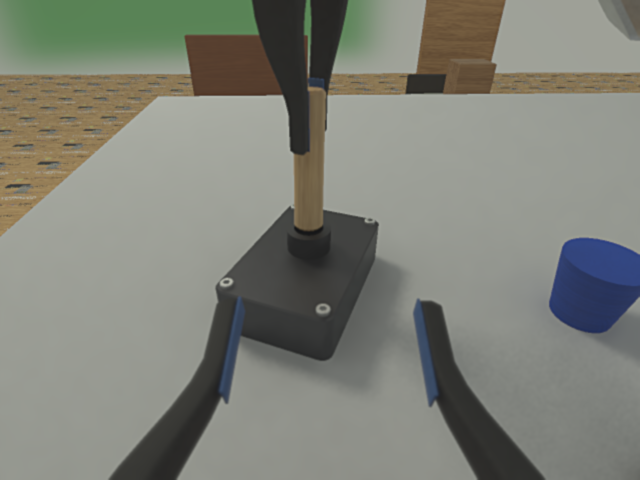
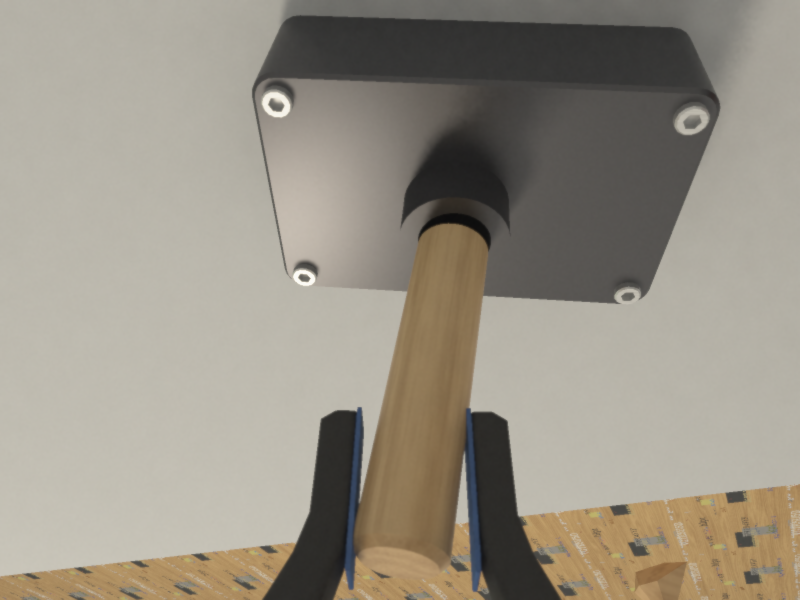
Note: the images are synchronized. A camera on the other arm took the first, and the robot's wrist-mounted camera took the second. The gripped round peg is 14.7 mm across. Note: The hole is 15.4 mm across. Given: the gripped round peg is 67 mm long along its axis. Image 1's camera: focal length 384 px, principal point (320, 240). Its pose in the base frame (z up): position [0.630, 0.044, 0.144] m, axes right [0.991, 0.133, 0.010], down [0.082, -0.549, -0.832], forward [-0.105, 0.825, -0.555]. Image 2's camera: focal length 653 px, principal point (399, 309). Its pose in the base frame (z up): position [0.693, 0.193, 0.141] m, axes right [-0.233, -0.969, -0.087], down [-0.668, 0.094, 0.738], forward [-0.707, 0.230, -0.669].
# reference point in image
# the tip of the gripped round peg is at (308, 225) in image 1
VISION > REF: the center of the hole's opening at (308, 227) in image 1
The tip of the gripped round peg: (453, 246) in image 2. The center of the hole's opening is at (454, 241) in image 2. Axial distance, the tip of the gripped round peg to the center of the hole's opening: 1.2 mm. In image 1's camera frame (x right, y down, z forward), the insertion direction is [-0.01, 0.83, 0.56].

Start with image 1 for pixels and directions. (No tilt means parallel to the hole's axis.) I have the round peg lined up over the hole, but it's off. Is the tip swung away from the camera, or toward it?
Toward the camera.
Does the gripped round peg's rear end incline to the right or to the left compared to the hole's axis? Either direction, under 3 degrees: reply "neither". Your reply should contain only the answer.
neither
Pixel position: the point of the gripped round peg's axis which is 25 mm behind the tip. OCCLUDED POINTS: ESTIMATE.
(308, 179)
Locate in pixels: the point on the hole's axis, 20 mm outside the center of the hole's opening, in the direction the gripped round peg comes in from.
(308, 193)
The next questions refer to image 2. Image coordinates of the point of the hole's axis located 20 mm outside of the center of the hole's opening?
(451, 312)
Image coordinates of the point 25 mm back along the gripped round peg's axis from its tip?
(437, 339)
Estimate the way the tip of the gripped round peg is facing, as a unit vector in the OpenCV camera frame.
[0.17, -0.75, 0.64]
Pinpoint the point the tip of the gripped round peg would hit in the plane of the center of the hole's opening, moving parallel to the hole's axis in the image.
(453, 242)
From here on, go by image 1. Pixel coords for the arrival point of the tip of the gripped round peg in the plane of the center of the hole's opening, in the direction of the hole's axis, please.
(308, 227)
